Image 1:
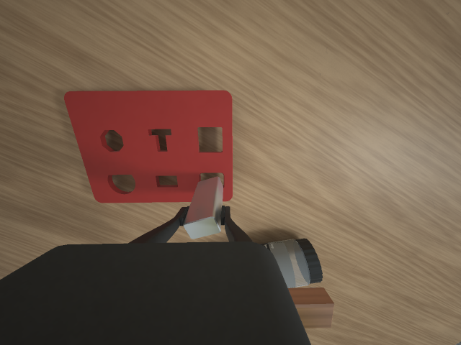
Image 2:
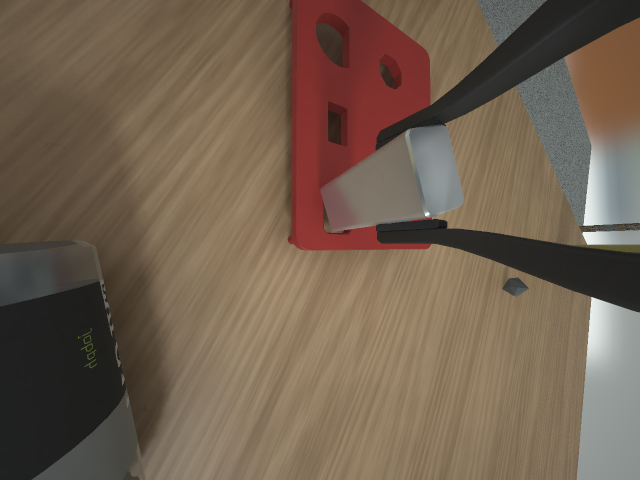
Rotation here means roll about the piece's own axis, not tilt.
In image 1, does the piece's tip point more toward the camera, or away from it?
Away

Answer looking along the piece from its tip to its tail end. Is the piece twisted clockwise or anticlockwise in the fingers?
Clockwise
